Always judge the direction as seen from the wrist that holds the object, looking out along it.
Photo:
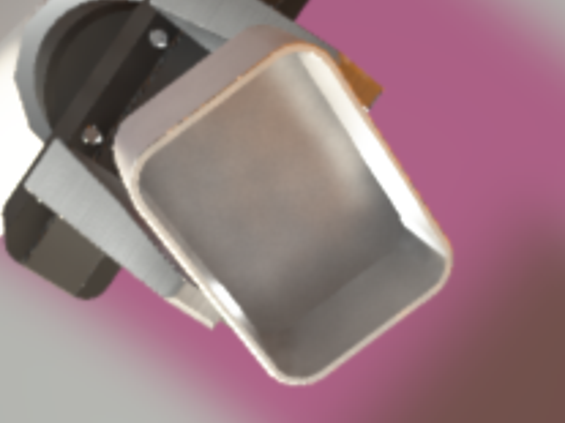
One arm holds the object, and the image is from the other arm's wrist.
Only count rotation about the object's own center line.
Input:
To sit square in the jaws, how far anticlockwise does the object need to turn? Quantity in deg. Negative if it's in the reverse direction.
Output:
-17
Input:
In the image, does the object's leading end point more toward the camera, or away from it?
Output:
toward
